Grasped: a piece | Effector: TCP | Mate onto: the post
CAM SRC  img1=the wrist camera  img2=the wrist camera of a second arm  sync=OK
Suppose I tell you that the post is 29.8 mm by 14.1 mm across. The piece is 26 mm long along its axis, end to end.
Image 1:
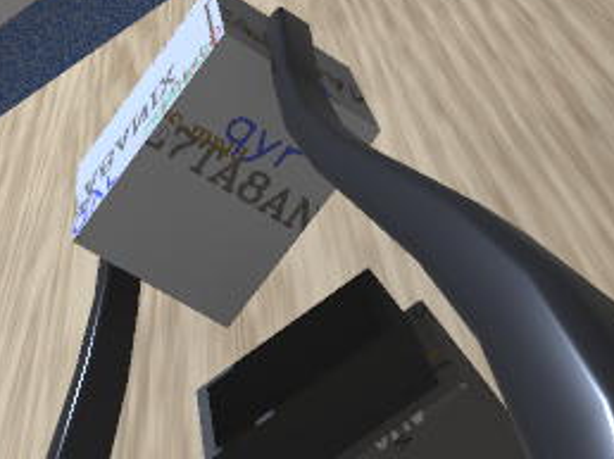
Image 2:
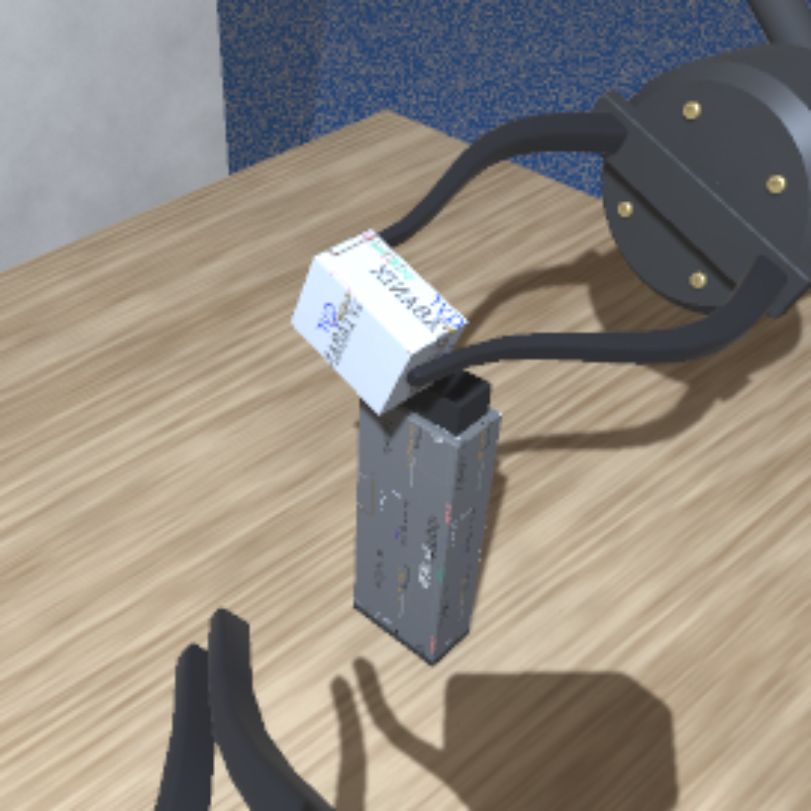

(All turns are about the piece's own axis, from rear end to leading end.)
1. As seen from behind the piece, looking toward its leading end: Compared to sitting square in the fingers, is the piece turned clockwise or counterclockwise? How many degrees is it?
counterclockwise, 7°
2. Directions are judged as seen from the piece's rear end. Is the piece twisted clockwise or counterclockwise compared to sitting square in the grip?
counterclockwise
